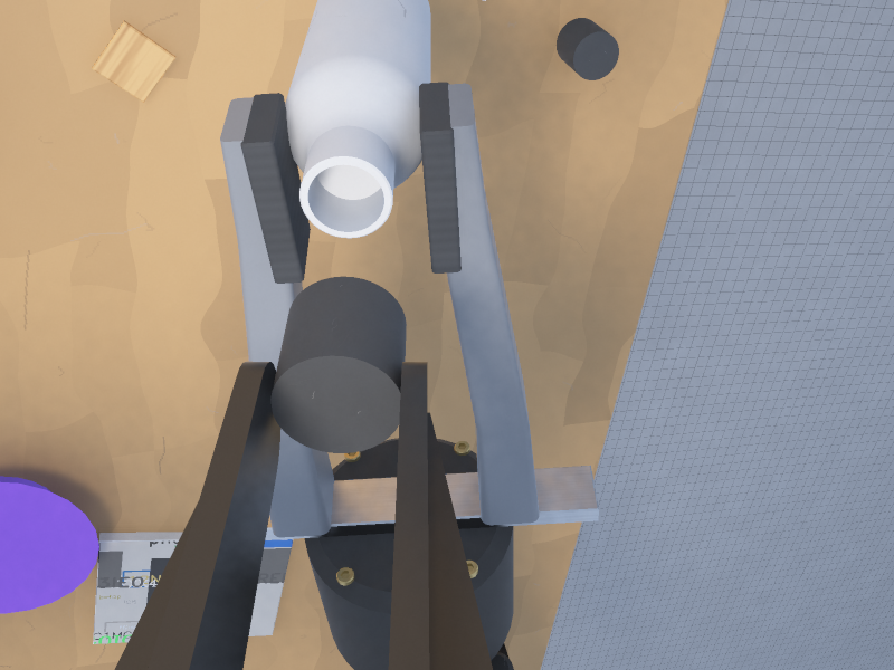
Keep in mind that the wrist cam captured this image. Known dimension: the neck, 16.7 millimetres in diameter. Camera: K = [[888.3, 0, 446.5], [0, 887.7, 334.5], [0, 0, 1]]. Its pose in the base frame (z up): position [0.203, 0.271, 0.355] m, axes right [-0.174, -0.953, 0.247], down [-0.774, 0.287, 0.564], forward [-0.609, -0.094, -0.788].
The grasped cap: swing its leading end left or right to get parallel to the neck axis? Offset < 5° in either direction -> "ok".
ok
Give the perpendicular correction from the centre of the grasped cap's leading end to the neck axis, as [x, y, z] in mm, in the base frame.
[16.2, -2.5, 0.6]
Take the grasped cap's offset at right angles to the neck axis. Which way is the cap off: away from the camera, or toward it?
away
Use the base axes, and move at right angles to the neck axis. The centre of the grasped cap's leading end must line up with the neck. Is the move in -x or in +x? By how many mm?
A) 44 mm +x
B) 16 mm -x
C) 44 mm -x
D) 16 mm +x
D
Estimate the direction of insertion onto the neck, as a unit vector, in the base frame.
[0.00, -0.24, -0.97]
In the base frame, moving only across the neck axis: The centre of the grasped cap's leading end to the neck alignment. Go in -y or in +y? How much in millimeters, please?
-y, 3 mm
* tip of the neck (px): (346, 199)
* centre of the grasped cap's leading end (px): (347, 324)
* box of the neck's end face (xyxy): [299, 157, 392, 239]
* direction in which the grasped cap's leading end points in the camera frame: [-0.01, -0.62, 0.79]
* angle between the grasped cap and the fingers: 0.0°
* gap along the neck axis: 15 mm
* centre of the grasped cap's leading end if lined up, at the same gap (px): (339, 245)
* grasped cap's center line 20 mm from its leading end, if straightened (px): (338, 400)
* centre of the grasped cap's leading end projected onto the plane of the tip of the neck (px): (353, 275)
